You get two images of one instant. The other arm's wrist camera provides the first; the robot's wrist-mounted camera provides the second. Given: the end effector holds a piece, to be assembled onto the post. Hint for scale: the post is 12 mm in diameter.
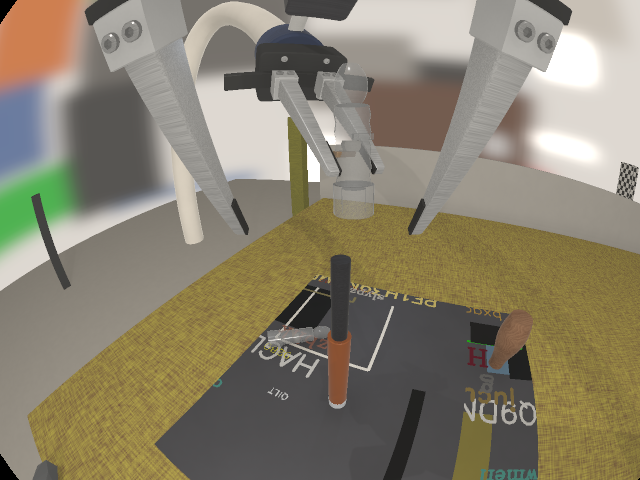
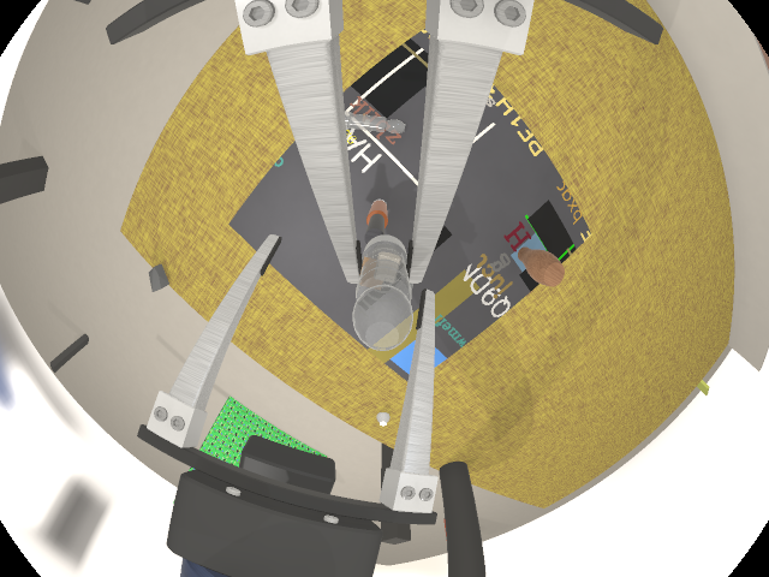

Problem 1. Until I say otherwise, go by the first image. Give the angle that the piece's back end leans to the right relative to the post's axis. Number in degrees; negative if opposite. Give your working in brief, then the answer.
Leading end at (353, 213)
50 mm back along its center line: (352, 117)
If it were straight, that would be at (354, 117)
The difference has a component of 2.6 px to the left
At about 2.05 px/mm, that's 2.6 / 2.05 = 1.3 mm
Its back end leans asin(1.3 / 50) = 1° that way, so its leading end points to the right
So: -1
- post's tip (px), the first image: (340, 259)
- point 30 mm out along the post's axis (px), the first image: (341, 209)
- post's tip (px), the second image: (374, 238)
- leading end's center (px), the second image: (385, 255)
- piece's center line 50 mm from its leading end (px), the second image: (383, 293)
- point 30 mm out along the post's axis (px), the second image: (372, 251)
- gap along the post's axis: 28.0 mm
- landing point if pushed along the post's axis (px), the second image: (384, 242)
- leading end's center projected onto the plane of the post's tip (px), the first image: (352, 259)
